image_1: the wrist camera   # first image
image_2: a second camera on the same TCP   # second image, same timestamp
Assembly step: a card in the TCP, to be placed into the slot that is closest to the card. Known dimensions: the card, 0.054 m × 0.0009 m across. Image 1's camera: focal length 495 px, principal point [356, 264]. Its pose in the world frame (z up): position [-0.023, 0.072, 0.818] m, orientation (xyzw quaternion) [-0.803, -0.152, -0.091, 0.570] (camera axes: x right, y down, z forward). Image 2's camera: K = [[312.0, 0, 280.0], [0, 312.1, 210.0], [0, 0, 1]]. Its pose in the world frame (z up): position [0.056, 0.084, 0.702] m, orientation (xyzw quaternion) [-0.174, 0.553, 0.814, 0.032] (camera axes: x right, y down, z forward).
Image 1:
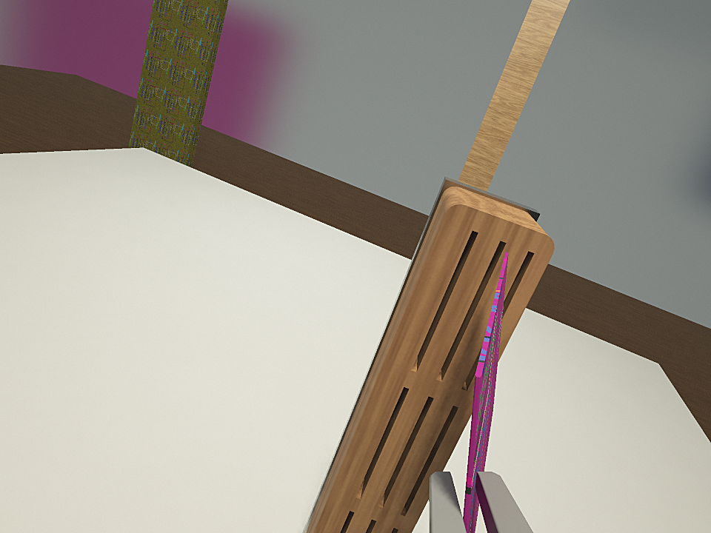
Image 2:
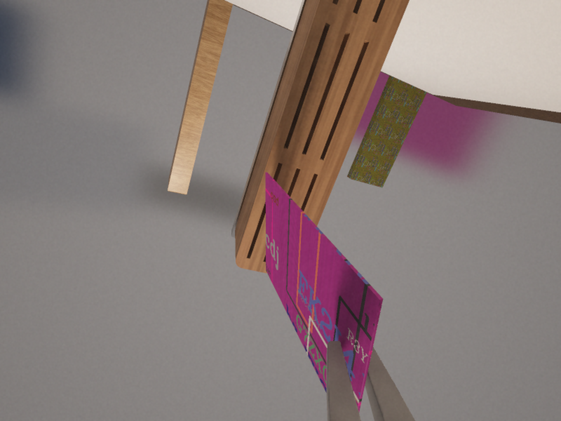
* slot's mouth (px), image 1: [495, 324]
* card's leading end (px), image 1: [499, 334]
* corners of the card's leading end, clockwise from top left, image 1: [505, 256], [508, 256], [493, 407], [490, 406]
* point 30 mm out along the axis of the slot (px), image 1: [509, 369]
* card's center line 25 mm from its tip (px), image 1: [493, 368]
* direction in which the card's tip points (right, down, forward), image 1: [0.33, -0.23, 0.92]
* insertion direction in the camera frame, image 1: [0.14, -0.30, 0.94]
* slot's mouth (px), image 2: [263, 213]
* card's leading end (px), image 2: [266, 224]
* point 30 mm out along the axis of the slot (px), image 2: [269, 241]
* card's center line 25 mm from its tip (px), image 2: [283, 252]
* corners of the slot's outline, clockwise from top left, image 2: [278, 163], [282, 164], [250, 258], [246, 257]
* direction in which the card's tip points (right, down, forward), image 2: [-0.33, -0.42, 0.84]
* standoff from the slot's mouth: 10.7 mm
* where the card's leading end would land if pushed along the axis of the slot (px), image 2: [264, 216]
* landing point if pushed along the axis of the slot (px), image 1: [494, 320]
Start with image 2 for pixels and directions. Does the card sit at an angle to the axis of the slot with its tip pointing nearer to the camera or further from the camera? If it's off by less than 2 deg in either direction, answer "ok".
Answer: nearer
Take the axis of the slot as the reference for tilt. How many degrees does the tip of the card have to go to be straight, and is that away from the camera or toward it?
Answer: 6°, away from the camera
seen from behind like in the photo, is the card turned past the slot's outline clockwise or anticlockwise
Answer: anticlockwise
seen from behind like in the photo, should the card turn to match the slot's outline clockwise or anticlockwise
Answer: clockwise
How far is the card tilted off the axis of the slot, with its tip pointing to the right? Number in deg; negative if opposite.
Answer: -10
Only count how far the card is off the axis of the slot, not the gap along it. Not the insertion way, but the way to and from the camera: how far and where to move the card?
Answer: 1.5 mm closer to the camera
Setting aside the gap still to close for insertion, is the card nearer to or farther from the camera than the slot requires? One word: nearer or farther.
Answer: farther
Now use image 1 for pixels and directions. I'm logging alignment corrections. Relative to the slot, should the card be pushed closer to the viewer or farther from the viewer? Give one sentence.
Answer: It should be pushed farther from the viewer.
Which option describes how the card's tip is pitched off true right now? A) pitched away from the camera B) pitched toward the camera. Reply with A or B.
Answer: A
